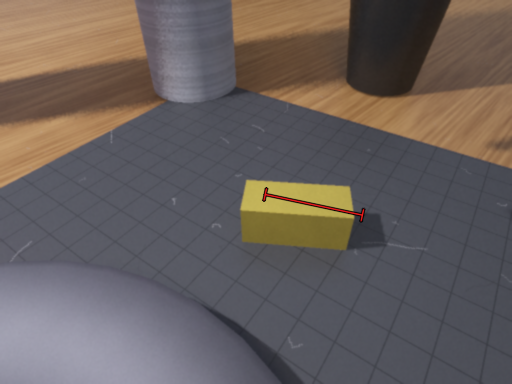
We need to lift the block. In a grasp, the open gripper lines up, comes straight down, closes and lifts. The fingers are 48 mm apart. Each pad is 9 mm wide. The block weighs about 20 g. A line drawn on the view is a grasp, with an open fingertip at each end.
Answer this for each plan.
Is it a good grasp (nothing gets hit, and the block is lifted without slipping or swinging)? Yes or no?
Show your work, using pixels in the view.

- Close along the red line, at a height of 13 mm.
Open fingertips: (265, 194) and (362, 215)
Way in: a finger hits the block at (259, 186).
Answer: No
